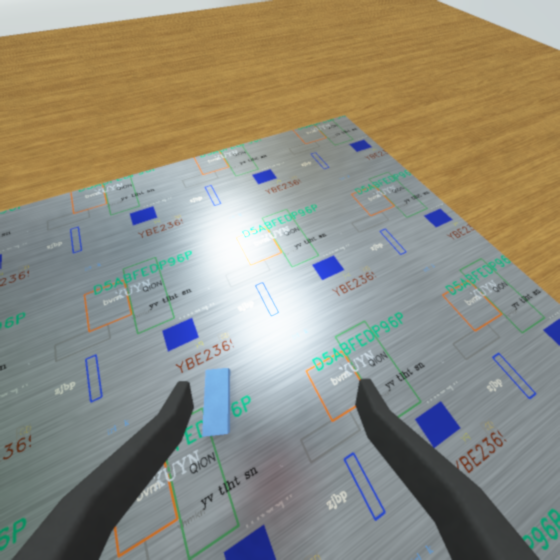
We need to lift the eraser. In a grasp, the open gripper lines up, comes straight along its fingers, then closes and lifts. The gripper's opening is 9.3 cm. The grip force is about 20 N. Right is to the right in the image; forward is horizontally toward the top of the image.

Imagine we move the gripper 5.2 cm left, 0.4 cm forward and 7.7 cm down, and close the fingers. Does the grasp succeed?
Yes
